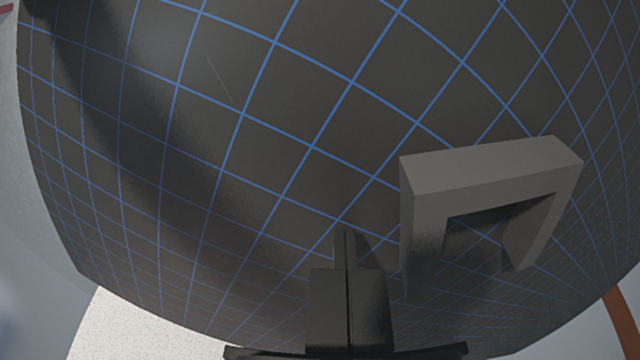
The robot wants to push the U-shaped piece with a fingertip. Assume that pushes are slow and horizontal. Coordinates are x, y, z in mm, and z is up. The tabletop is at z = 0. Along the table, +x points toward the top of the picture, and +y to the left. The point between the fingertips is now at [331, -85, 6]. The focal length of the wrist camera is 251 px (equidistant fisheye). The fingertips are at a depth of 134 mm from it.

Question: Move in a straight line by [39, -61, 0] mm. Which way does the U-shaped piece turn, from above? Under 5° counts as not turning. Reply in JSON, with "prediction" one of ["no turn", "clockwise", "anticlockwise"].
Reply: {"prediction": "clockwise"}
